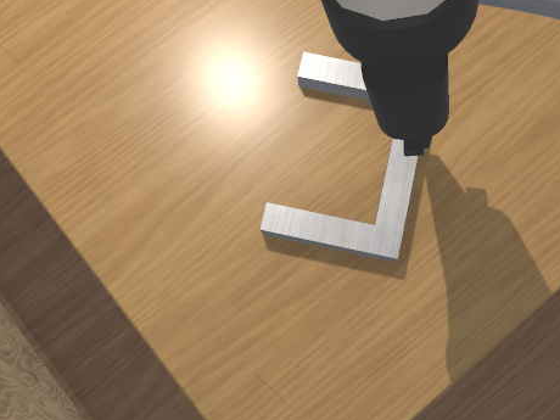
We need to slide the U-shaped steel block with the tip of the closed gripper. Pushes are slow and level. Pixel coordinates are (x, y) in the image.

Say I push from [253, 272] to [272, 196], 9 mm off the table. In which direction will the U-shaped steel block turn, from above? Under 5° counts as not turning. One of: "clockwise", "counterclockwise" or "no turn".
clockwise
